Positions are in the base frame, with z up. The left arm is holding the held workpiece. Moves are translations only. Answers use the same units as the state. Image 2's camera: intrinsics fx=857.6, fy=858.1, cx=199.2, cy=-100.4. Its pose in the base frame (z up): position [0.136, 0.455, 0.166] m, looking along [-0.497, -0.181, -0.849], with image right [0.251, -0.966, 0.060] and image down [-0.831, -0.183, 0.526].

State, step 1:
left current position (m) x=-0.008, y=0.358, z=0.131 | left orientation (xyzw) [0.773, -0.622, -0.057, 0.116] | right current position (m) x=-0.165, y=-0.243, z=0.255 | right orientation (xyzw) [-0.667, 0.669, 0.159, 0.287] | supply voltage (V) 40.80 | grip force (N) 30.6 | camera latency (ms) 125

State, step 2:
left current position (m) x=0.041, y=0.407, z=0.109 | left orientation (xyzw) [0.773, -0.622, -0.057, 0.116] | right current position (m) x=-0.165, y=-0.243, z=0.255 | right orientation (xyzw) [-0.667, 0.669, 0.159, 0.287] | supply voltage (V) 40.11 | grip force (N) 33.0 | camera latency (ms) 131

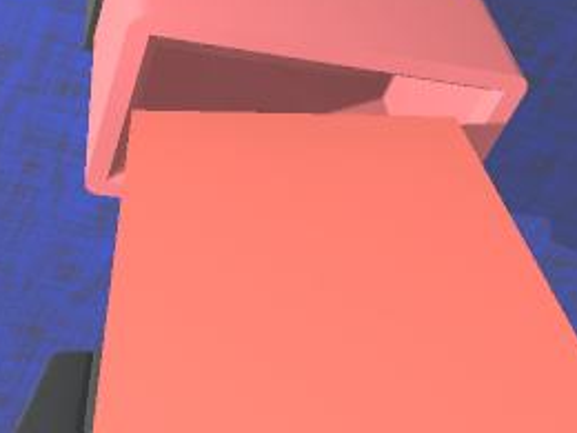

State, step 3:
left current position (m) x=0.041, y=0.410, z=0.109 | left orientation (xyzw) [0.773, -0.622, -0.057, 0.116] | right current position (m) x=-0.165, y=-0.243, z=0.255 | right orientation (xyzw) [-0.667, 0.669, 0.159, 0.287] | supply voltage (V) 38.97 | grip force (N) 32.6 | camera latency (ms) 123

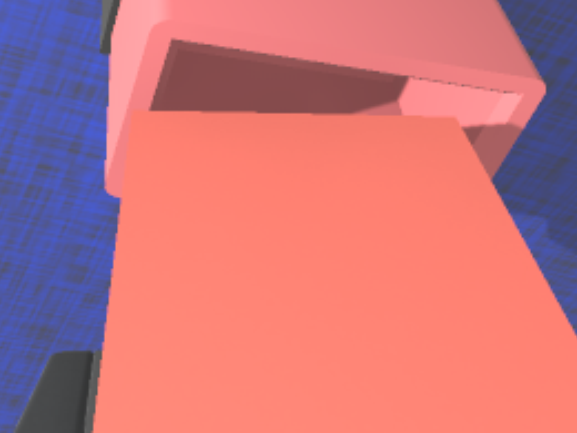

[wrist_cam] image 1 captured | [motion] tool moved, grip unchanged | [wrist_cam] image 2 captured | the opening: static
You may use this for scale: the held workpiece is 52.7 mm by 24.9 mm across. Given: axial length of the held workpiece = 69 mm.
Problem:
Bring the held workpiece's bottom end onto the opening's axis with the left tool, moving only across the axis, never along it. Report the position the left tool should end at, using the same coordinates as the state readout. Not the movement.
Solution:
x=0.042, y=0.403, z=0.109
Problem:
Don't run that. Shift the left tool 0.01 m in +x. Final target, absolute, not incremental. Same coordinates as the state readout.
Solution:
x=0.051, y=0.410, z=0.109
